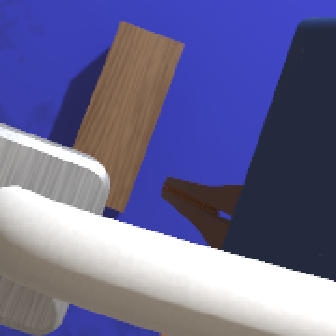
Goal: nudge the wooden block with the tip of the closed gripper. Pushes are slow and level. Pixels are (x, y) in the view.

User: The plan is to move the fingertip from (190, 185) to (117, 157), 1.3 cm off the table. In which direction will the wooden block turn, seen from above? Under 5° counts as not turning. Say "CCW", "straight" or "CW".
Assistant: CW
